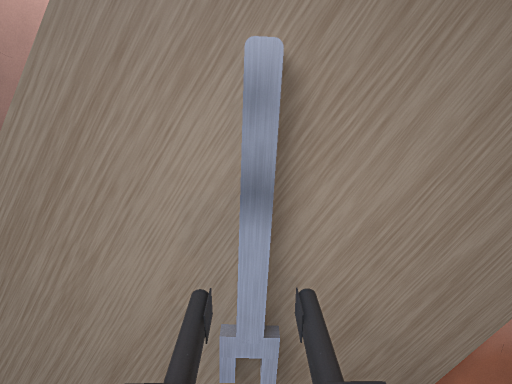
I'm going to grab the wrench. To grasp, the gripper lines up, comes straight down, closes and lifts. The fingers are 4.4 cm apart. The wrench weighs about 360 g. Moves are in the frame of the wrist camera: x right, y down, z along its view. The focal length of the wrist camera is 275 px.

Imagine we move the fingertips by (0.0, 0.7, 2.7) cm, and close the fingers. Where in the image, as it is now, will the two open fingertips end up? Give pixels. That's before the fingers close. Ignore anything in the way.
(218, 294) and (288, 294)

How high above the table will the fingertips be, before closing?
0.7 cm

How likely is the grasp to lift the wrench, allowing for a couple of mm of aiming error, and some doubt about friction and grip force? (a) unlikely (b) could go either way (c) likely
c
